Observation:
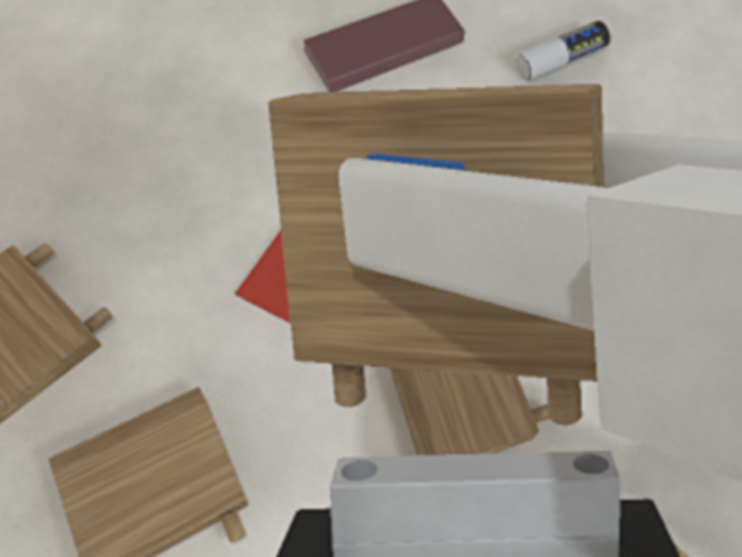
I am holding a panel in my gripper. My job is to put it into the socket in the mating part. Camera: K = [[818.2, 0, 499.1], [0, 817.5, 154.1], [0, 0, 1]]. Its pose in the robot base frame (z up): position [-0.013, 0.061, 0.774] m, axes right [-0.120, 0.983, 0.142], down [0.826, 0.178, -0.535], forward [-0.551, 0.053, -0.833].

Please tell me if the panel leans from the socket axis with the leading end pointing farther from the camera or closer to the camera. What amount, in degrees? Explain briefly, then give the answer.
If it were straight, the panel would be seen about 61° from end-on
It's seen about 63° from end-on
Its rear end leans 63 - 61 = 2° farther from the camera, so its leading end points closer to the camera
So: closer, 2 degrees

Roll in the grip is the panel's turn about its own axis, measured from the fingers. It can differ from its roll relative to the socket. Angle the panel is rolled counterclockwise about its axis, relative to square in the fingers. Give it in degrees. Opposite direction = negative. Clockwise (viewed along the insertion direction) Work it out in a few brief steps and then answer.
Across its leading end, its midline runs from (337, 400) to (581, 420)
Square in the fingers, that would run from (376, 375) to (551, 452)
So it's rolled about 29° counterclockwise
So: 29

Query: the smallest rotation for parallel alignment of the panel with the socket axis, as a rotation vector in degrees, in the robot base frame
[-2, 2, -2]

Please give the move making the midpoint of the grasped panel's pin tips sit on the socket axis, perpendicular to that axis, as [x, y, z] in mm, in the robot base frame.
[3.1, 3.5, 4.1]

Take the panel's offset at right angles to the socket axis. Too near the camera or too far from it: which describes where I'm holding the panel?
Too far from it.

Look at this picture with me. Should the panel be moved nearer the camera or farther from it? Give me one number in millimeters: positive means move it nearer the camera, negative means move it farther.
+5.2 mm

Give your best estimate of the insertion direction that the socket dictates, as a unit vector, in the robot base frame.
[0.70, 0.19, -0.69]

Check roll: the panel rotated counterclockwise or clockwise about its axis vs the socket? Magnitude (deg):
clockwise, 18 degrees

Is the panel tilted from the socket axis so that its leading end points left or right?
right

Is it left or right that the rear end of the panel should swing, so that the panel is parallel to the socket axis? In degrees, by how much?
right, 3 degrees

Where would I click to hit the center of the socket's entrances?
(475, 467)

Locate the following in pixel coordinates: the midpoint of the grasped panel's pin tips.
(454, 409)

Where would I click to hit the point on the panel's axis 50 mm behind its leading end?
(433, 113)

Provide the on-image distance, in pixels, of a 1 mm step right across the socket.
6.1

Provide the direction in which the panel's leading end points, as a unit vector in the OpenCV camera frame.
[0.06, 0.98, 0.16]

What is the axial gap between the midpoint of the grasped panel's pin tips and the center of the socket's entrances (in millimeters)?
7.5 mm

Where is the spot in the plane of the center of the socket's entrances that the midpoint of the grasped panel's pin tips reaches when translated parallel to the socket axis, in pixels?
(455, 450)

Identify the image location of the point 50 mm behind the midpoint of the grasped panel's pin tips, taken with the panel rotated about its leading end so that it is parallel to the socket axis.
(448, 114)

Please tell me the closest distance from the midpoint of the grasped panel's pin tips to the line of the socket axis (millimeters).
6.2 mm
